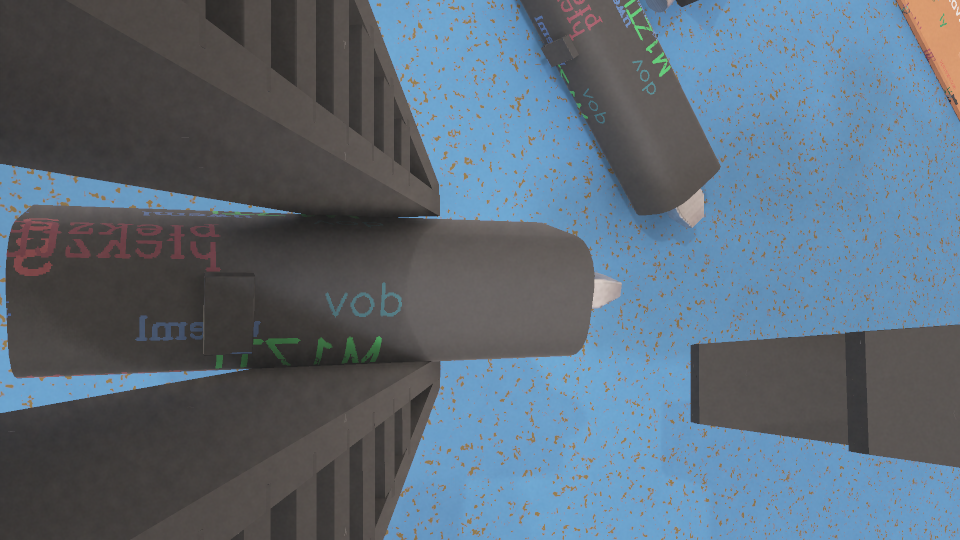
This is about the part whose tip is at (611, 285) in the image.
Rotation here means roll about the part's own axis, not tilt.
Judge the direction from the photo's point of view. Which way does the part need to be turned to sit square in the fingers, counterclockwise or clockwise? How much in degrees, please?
counterclockwise, 14°
